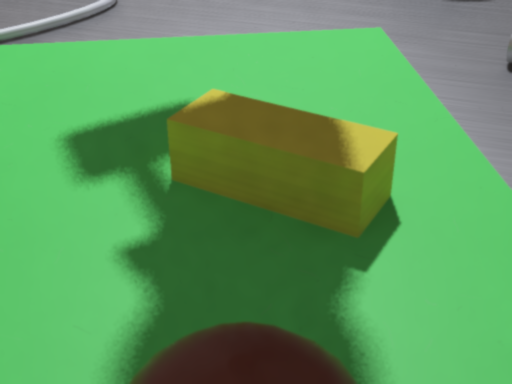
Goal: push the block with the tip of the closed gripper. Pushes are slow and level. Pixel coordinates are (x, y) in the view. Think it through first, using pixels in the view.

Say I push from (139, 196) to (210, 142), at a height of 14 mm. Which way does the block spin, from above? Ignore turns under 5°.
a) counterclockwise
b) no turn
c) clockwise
Center of mass: (279, 157)
Looking along the push, its line passes 34 mm left of the center of mass.
Pushing on the left turns it clockwise.
Answer: c
